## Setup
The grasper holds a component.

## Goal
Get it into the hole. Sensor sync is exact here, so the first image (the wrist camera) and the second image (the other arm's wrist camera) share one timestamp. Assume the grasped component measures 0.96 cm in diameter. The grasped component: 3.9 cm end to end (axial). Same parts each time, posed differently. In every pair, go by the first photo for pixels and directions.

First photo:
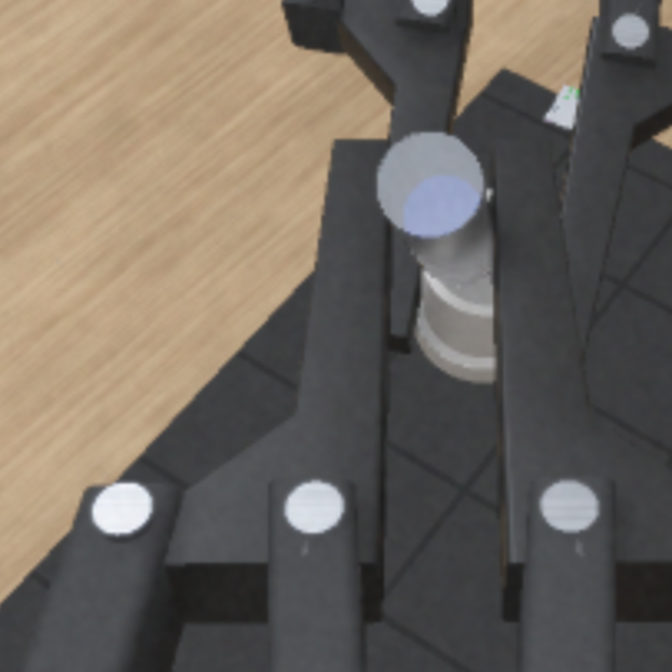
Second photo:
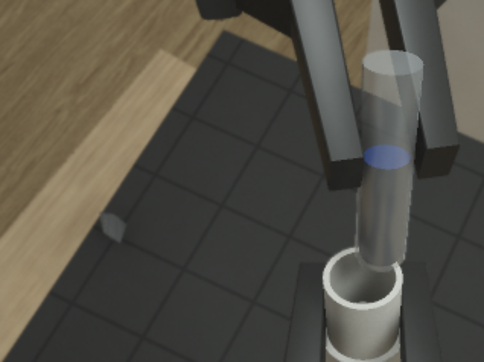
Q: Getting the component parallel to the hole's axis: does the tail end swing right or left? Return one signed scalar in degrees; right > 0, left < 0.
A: 4

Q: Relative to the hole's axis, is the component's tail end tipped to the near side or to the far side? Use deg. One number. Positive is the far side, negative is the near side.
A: -11

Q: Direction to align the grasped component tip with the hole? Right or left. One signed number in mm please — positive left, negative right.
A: -3

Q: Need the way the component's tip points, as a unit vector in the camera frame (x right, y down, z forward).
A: [0.06, 0.15, 0.99]

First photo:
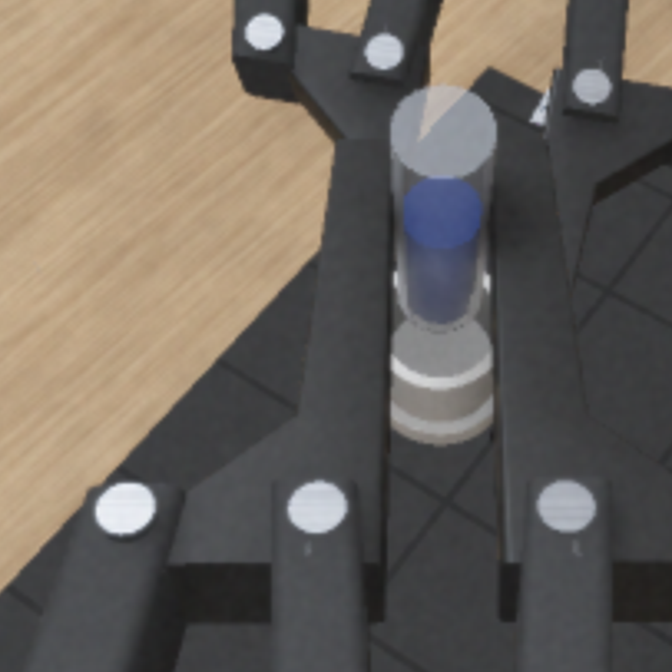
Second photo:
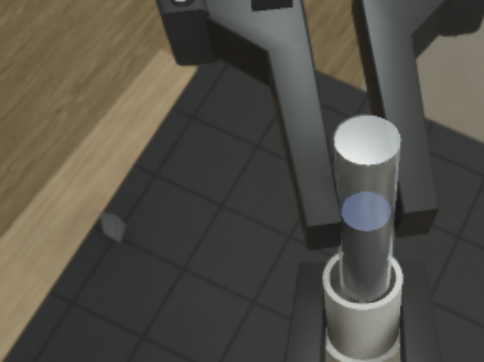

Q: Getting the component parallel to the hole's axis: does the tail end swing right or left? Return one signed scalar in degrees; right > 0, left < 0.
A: -1

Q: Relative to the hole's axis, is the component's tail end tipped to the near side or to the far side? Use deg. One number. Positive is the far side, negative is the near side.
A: 6

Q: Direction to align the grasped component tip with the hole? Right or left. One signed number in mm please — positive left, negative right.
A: 0

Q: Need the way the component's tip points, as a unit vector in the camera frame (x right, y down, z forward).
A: [-0.02, 0.42, 0.91]

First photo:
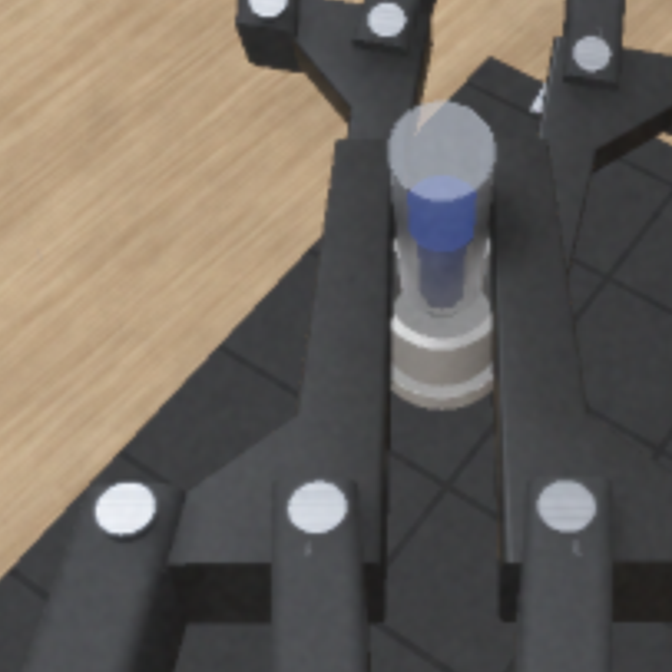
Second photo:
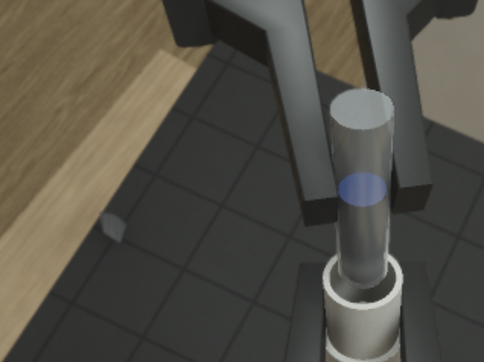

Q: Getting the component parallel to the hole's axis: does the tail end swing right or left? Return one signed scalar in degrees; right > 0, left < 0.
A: 0

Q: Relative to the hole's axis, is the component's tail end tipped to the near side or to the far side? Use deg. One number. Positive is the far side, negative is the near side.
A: 0

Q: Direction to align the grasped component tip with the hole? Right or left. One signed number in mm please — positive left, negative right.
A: 0

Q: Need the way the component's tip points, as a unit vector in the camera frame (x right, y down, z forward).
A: [-0.02, 0.32, 0.95]

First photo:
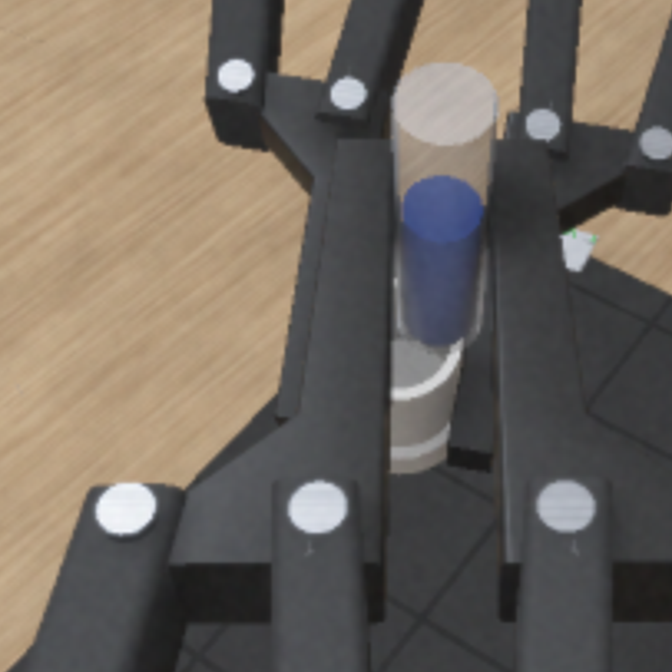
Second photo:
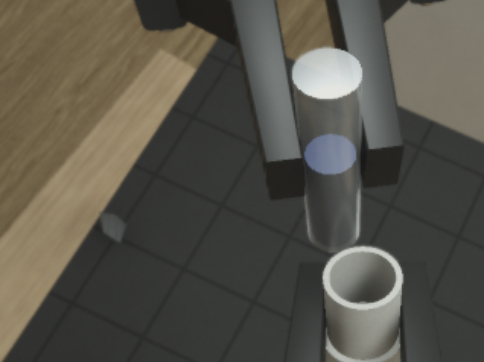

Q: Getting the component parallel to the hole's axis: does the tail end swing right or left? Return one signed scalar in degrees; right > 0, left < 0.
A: -1

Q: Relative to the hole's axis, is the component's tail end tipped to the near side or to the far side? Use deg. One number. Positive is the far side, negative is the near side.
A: 8

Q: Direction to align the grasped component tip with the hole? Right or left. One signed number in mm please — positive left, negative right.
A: 5

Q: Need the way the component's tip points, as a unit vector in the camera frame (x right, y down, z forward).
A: [-0.03, 0.55, 0.83]

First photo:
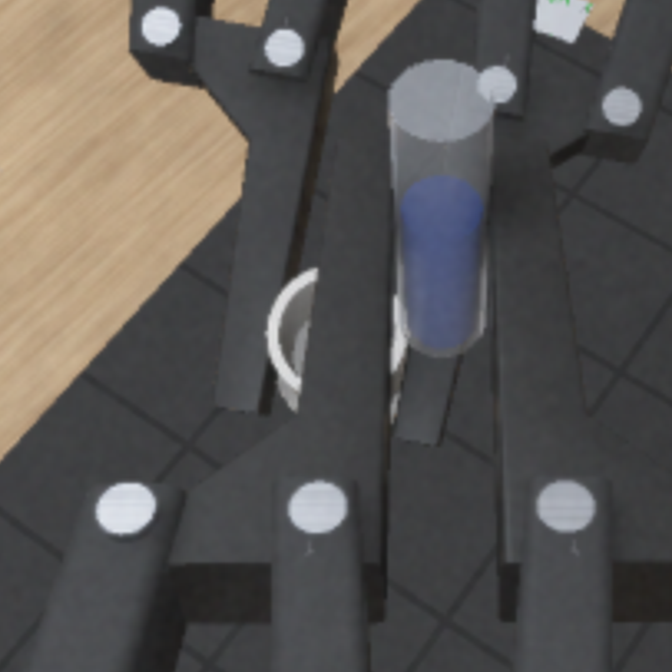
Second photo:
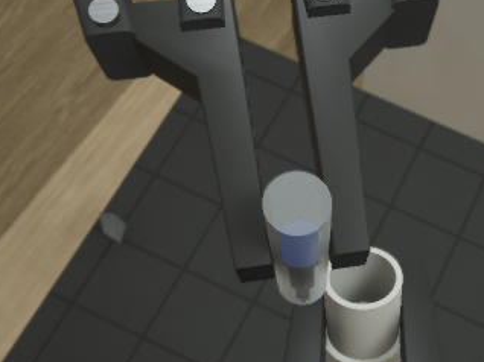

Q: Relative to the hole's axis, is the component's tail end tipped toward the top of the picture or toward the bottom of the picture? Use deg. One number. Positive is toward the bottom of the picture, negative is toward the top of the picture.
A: -22

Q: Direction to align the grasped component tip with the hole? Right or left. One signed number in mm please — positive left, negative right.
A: 12

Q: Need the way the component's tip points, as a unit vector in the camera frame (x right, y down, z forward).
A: [-0.01, 0.57, 0.82]

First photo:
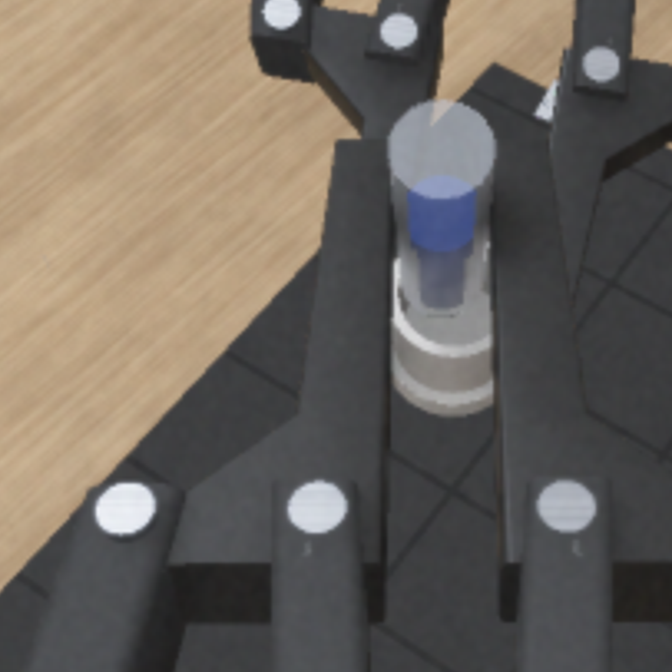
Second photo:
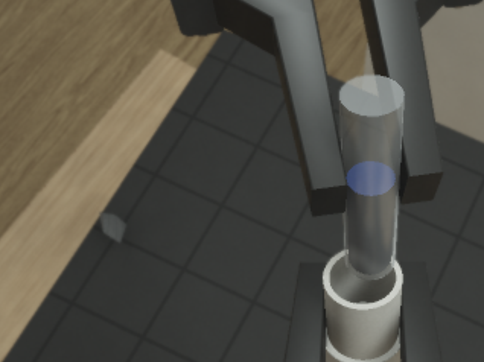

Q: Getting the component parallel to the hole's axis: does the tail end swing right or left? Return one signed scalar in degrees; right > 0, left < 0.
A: 0

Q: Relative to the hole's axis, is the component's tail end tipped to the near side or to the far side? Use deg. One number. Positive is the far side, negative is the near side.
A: 0

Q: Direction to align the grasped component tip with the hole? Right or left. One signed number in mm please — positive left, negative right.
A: -1

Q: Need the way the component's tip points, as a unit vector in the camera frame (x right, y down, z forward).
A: [-0.02, 0.33, 0.94]
